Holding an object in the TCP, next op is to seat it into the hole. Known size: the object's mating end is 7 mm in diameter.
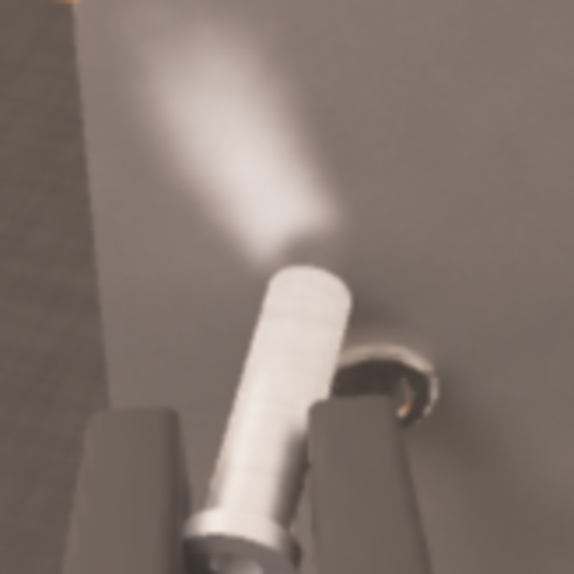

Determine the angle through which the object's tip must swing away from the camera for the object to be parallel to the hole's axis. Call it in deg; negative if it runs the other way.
2
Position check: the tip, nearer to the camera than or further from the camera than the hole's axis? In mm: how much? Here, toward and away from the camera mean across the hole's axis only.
nearer, 16.5 mm
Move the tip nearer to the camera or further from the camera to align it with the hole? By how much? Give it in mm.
further, 16.5 mm
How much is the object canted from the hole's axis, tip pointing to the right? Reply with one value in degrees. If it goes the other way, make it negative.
17
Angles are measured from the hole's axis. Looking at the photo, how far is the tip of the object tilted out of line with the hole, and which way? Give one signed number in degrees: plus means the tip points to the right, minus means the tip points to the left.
17°
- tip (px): [310, 295]
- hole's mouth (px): [372, 399]
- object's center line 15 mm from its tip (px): [272, 432]
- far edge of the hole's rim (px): [376, 423]
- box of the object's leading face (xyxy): [270, 267, 349, 322]
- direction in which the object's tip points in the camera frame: [0.17, -0.77, 0.61]
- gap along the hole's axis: 1.2 mm
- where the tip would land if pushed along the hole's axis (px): [308, 285]
